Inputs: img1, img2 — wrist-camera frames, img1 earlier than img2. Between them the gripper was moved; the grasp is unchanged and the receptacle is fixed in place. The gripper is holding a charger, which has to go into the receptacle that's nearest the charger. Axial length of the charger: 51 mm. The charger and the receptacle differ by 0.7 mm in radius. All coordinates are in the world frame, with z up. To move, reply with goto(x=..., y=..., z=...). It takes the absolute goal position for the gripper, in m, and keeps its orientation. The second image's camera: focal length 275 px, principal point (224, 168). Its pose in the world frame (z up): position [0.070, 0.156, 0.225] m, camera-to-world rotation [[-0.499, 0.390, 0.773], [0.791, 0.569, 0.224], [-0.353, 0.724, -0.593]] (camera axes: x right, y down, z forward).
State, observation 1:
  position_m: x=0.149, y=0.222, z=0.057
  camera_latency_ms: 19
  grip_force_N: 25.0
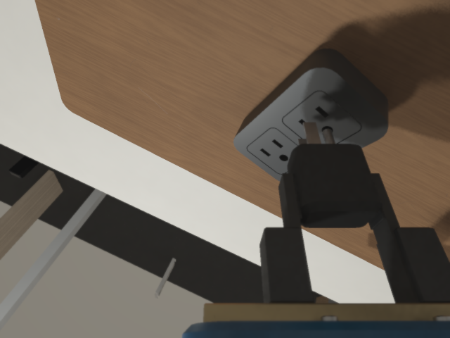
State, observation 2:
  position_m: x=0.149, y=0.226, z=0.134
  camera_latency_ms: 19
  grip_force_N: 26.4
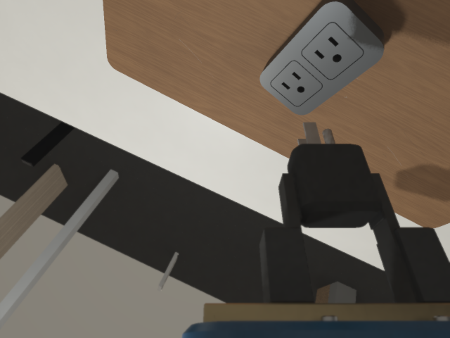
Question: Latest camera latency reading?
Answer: 19 ms
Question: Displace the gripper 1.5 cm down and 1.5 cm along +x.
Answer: goto(x=0.164, y=0.226, z=0.119)
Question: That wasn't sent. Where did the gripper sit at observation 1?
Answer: x=0.149, y=0.222, z=0.057
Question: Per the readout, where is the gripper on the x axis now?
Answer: 0.149 m
